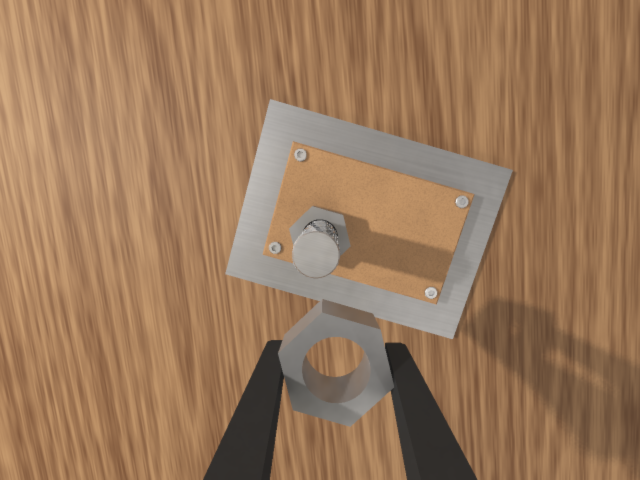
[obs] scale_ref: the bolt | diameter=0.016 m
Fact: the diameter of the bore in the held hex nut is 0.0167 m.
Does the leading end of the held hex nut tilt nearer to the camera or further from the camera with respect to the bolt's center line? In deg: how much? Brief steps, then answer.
Leading end at (334,348)
10 mm back along its center line: (335,363)
If it were straight, that would be at (335,365)
The difference has a component of 1.9 px nearer to the camera
At about 3.71 px/mm, that's 1.9 / 3.71 = 0.5 mm
Its rear end leans asin(0.5 / 10) = 3° that way, so its leading end points further from the camera
=> 3 deg further
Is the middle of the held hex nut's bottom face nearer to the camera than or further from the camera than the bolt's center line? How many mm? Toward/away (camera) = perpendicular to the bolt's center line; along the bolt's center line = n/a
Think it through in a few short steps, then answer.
Leading end at (334,348), bolt at (315,255)
Gap along the axis ≈ 14.4 mm
Pushed straight on, it lands at (333,328)
Its miss has a component of 73.0 px further from the camera
Scale that way ≈ 3.02 px/mm
Offset = 73.0 / 3.02 = 24.2 mm
=> 24.2 mm further
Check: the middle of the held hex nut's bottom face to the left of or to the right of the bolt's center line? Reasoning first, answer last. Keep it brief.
Leading end at (334,348), bolt at (315,255)
Gap along the axis ≈ 14.4 mm
Pushed straight on, it lands at (333,328)
Its miss has a component of 20.8 px to the right
Scale that way ≈ 3.1 px/mm
Offset = 20.8 / 3.1 = 6.7 mm
=> Right
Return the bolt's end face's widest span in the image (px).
45
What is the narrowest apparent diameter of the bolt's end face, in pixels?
45
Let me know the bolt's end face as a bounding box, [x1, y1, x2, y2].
[293, 232, 338, 277]
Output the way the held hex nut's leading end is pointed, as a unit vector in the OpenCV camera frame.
[0.02, -0.07, 1.00]
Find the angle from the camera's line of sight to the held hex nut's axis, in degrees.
22
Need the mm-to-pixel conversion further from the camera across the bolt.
3.1
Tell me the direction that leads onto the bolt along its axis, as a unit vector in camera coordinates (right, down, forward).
[0.03, -0.12, 0.99]
